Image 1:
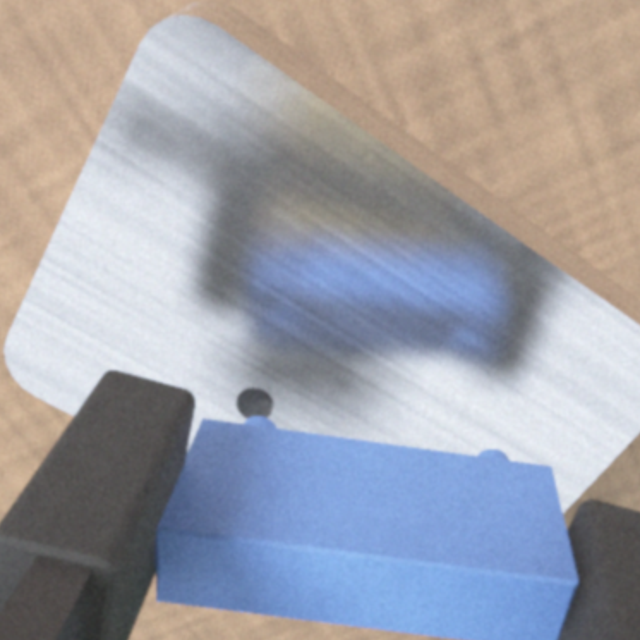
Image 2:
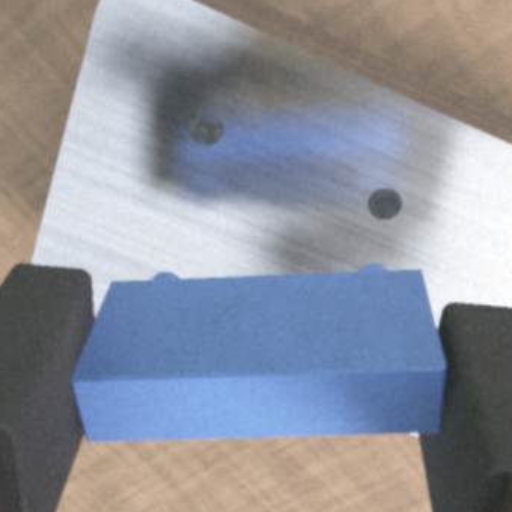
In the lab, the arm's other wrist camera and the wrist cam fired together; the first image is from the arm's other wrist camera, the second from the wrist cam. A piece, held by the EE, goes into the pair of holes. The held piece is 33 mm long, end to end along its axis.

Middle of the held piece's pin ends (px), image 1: (376, 446)
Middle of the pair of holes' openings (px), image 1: (343, 453)
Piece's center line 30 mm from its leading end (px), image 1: (365, 579)
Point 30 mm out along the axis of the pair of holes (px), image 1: (335, 567)
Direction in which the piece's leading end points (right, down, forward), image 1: [0.02, -0.56, 0.83]
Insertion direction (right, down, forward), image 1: [-0.02, -0.57, 0.82]
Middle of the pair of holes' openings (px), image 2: (297, 166)
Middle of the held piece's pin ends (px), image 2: (269, 279)
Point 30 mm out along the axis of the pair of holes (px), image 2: (284, 246)
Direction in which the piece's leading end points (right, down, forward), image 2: [0.02, -0.56, 0.83]
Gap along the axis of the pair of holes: 17.2 mm
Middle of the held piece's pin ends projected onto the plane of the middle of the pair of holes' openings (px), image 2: (277, 233)
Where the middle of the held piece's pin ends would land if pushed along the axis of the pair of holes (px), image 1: (377, 390)

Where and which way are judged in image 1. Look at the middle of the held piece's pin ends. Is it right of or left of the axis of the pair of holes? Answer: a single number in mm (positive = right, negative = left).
5.1

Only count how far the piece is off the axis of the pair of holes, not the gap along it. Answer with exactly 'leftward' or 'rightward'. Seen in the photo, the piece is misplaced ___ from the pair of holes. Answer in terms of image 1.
rightward

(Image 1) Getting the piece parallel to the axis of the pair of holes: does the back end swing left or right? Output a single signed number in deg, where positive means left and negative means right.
-2.4

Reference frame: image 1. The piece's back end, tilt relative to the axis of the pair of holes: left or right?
Left

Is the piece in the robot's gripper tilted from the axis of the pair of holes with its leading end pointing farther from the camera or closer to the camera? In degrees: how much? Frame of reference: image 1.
Farther, 0.7 deg

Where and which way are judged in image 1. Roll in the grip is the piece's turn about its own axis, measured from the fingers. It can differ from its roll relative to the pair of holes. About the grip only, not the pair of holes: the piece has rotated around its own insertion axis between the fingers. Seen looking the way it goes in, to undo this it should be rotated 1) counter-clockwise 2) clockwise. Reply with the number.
2

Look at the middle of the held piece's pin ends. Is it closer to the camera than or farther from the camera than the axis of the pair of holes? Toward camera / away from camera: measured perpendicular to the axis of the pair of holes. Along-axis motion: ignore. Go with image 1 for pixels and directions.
Closer

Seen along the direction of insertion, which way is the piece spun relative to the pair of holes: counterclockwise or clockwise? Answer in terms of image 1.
It's spun counterclockwise.

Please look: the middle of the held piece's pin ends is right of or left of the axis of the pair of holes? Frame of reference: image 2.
Left
